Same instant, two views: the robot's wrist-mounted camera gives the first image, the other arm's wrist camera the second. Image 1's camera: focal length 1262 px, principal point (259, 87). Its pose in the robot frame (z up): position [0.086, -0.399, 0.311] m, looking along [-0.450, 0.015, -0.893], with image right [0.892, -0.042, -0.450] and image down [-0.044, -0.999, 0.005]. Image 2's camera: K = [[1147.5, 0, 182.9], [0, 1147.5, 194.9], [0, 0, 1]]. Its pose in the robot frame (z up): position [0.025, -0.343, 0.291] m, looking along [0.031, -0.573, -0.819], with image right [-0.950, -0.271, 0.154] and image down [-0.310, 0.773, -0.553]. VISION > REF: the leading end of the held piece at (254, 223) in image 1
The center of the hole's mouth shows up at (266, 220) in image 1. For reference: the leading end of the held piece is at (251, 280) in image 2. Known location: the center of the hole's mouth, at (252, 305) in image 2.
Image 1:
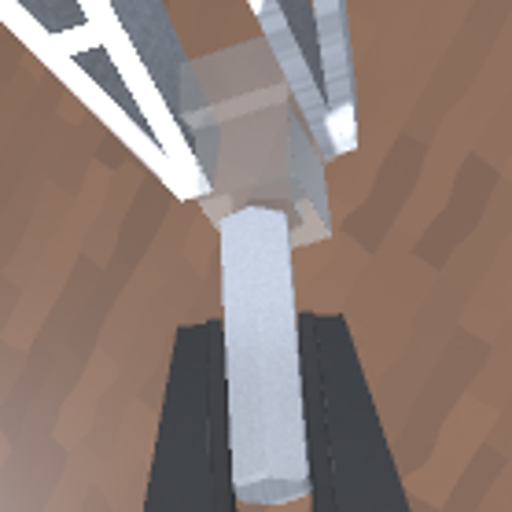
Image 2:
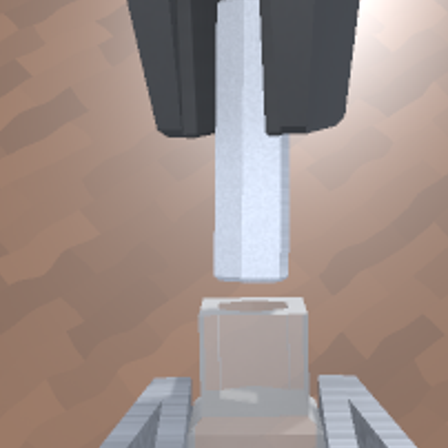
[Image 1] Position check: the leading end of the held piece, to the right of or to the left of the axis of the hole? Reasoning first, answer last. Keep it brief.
Tip at (254, 223), hole at (266, 220)
Gap along the axis ≈ 3.5 mm
Pushed straight in, it lands at (253, 199)
Its miss has a component of 11.4 px to the left
Scale that way ≈ 8.39 px/mm
Offset = 11.4 / 8.39 = 1.4 mm
So: left
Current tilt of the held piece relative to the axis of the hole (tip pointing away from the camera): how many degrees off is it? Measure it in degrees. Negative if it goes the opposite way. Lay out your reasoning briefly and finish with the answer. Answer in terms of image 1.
Tip at (254, 223)
30 mm back along its center line: (271, 473)
If it were straight, that would be at (271, 462)
The difference has a component of 11.5 px further from the camera
At about 4.69 px/mm, that's 11.5 / 4.69 = 2.5 mm
Its tail end leans asin(2.5 / 30) = 5° that way, so its tip points nearer to the camera
So: -5
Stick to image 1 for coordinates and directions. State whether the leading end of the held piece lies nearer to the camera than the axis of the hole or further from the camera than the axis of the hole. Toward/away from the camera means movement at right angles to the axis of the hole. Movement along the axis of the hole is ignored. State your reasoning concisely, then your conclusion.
Image 1: tip at (254, 223), hole at (266, 220)
Image 2: tip at (251, 280), hole at (252, 305)
Let g be the gap along the axis, d the offset away from image 1's camera, and s the offset to the right in image 1
s ≈ -1.4 mm
In image 1 it looks 0.2 mm out along the axis: 0.79 g + 0.61 d = 0.2
In image 2 it looks 2.8 mm out along the axis: 0.99 g + 0.14 d + 0.05 s = 2.8
Solving: g = 3.5 mm, d = -4.2 mm
So: nearer
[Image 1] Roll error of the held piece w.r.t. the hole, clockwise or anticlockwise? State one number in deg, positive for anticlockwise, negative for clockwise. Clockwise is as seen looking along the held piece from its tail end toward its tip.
-15
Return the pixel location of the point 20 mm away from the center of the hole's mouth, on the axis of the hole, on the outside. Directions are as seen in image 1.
(277, 365)
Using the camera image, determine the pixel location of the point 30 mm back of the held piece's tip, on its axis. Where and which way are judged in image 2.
(254, 17)
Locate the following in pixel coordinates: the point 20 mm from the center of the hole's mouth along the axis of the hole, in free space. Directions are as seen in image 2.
(249, 135)
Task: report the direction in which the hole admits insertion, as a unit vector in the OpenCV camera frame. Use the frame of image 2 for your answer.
[0.02, 1.00, 0.05]
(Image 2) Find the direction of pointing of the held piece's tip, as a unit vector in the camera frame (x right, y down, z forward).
[-0.01, 1.00, -0.02]
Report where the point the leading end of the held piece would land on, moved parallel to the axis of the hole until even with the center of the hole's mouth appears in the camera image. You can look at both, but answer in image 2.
(252, 311)
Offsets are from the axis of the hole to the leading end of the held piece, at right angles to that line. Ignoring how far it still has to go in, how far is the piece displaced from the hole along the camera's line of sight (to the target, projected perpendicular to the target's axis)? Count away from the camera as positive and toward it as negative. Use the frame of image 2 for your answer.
-4.4 mm
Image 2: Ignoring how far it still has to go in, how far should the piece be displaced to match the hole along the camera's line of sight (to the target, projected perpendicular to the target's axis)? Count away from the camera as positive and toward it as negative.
+4.4 mm
